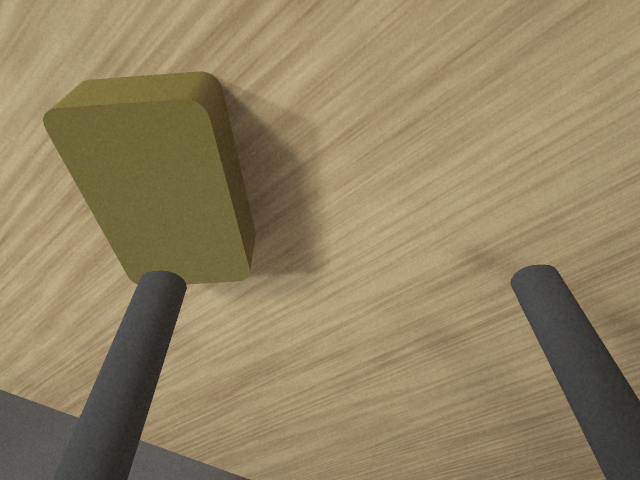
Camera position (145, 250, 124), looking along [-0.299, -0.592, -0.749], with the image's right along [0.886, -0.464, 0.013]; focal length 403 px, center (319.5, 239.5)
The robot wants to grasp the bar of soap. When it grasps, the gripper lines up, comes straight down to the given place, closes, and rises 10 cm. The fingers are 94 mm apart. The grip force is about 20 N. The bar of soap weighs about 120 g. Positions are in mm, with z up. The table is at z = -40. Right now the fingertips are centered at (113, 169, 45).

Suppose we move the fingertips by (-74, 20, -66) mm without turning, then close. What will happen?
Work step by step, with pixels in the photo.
Open fingertips: (57, 198) and (273, 195)
Their height above the table: 19 mm
Way in: clear.
The fingers overlap it by 8 mm from their tips.
Width at the pads: 59 mm
Once gripped, the pads press on it head-on.
Weight: about 120 g
Center of mass: (171, 191), 1 mm horizontally from the middle of where it's gripped
The pads can hold that.
Answer: It's held firmly, and lifts cleanly.

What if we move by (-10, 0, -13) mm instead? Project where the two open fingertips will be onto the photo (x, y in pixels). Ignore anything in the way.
(170, 262) and (462, 258)

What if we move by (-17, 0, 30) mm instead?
(104, 396) and (486, 390)

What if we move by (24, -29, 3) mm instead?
(307, 320) and (610, 315)

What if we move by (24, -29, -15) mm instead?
(307, 278) and (580, 273)

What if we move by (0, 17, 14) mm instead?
(124, 284) and (519, 277)

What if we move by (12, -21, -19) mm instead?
(265, 268) and (535, 263)

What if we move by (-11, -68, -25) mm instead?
(282, 341) and (494, 337)
